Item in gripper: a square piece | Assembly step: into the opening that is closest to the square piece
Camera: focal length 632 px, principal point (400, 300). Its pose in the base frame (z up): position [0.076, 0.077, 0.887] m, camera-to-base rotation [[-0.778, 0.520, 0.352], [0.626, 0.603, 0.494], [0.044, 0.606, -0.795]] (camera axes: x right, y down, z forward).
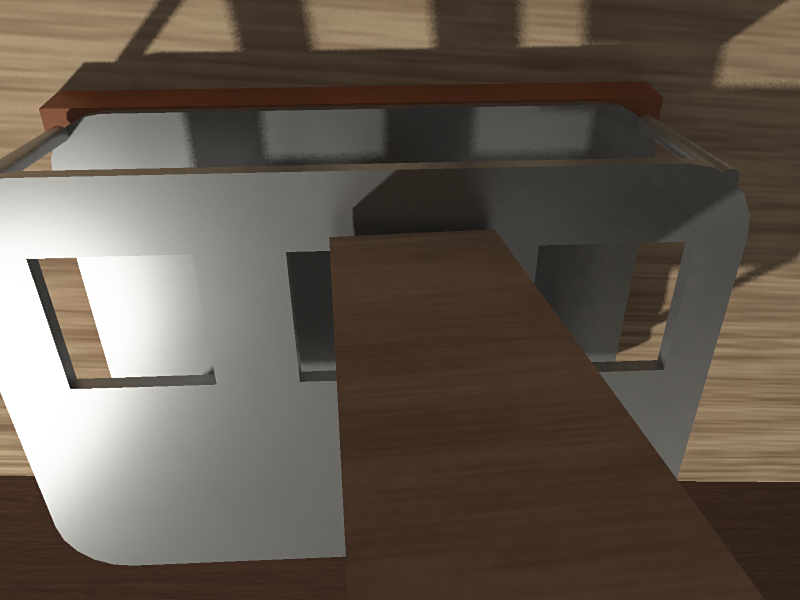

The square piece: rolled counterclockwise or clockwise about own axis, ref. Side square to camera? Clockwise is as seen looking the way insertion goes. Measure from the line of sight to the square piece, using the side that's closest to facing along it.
clockwise

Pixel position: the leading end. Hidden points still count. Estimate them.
(411, 305)

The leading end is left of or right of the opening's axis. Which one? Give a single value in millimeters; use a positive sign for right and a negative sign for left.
10

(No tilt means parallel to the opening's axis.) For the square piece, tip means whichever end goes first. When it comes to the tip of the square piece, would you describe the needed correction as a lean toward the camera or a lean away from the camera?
Toward

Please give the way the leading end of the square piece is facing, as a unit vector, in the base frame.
[0.18, 0.10, -0.98]

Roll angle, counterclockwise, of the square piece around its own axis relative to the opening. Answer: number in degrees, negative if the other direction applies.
0

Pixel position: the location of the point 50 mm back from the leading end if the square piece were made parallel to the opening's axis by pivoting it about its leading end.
(429, 456)

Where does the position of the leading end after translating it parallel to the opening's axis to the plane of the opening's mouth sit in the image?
(410, 296)

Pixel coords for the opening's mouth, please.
(369, 318)

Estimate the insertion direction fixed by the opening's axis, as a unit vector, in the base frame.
[0.08, 0.10, -0.99]

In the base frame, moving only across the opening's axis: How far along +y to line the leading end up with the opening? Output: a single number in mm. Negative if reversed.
-2

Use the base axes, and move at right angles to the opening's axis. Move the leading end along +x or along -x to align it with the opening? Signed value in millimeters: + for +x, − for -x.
12

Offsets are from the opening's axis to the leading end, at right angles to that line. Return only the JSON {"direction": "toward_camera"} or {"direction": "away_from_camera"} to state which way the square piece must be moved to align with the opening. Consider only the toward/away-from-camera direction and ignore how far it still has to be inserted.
{"direction": "away_from_camera"}
